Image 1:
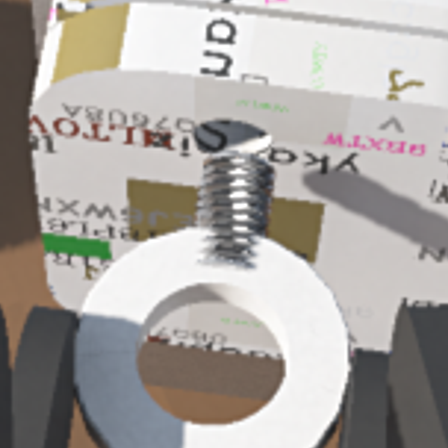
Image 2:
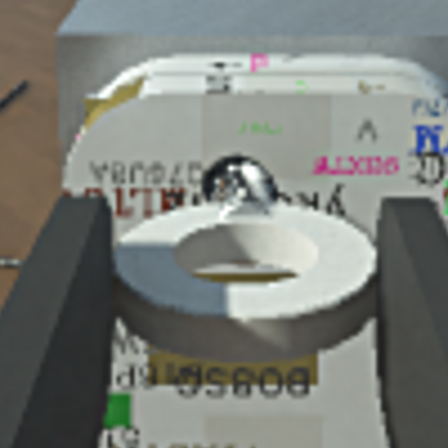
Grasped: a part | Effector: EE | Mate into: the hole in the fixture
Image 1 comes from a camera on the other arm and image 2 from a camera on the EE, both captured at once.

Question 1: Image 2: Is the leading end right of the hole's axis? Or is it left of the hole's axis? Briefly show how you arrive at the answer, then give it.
Leading end at (245, 193), hole at (236, 187)
Gap along the axis ≈ 3.5 mm
Pushed straight in, it lands at (245, 182)
Its miss has a component of 9.5 px right
Scale that way ≈ 7.96 px/mm
Offset = 9.5 / 7.96 = 1.2 mm
Answer: Right
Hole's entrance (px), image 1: (232, 139)
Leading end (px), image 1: (239, 167)
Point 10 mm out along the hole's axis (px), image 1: (220, 224)
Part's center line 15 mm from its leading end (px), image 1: (221, 298)
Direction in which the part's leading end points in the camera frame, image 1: [0.13, -0.84, 0.52]
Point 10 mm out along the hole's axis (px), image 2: (235, 219)
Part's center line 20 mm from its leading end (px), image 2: (245, 265)
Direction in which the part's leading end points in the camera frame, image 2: [-0.02, -0.25, 0.97]
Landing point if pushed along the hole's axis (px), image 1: (243, 138)
